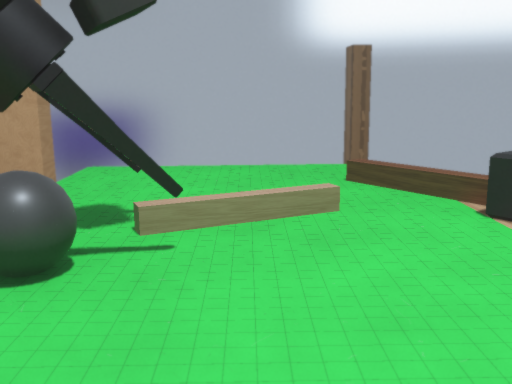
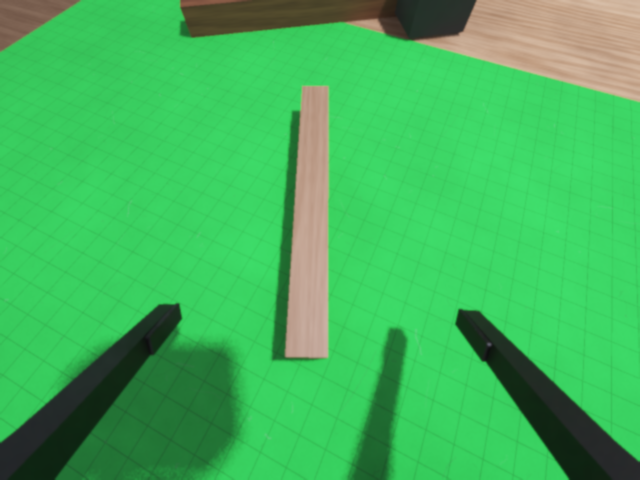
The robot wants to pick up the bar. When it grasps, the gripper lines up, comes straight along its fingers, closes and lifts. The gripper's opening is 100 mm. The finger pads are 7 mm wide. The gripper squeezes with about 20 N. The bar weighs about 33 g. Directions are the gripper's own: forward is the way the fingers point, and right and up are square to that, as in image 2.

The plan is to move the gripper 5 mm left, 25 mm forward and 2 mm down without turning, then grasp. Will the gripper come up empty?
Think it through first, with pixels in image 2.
Open fingertips: (197, 281) and (418, 286)
Their height above the table: 18 mm
Way in: clear.
The fingers overlap it by 6 mm from their tips.
Width at the pads: 16 mm
Once gripped, the pads press on it head-on.
Weight: about 33 g
Center of mass: (312, 199)
The pads can hold that.
Answer: No

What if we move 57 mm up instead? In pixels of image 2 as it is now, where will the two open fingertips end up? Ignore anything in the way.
(150, 145) and (493, 152)
